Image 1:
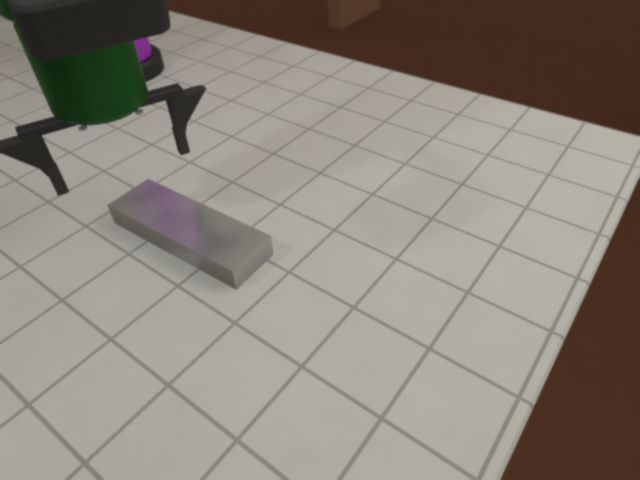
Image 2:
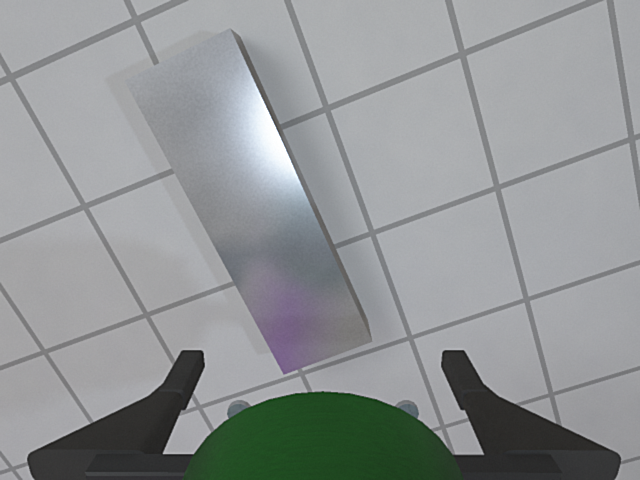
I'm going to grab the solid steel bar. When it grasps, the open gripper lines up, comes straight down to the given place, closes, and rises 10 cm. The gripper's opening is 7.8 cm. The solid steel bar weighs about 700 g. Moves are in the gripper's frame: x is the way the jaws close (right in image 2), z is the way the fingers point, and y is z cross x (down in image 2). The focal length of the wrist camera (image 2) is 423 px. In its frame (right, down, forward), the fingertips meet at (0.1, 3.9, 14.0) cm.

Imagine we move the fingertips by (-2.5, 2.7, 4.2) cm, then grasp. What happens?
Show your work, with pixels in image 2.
Open fingertips: (179, 356) and (354, 356)
Their height above the table: 0.5 cm
Way in: clear.
The fingers overlap it by 1.3 cm from their tips.
They meet a corner or a slope.
That's too steep for friction to hold.
Answer: It slips out as the fingers close.
